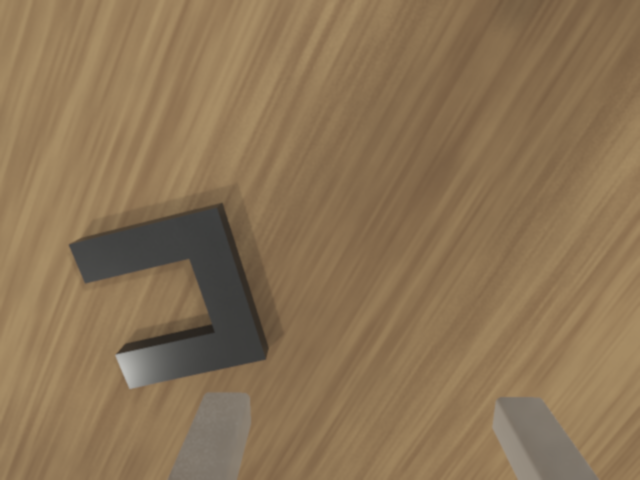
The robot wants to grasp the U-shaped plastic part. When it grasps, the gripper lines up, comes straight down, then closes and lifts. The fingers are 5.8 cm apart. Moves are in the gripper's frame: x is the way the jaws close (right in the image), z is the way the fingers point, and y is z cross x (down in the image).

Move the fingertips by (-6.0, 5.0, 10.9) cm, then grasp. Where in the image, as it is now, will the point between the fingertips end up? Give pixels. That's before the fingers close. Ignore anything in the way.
(229, 355)

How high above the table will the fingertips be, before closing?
0.7 cm

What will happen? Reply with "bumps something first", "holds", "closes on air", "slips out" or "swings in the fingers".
bumps something first
